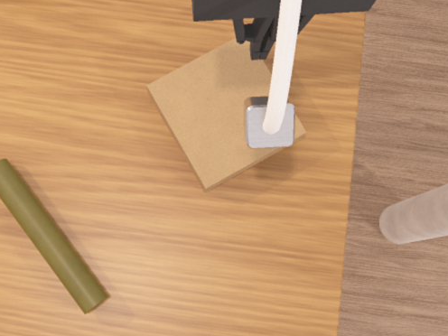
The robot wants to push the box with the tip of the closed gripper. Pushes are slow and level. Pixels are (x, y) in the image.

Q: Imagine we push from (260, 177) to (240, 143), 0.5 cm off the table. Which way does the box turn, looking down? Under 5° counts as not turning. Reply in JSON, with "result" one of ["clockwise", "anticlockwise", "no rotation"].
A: {"result": "no rotation"}
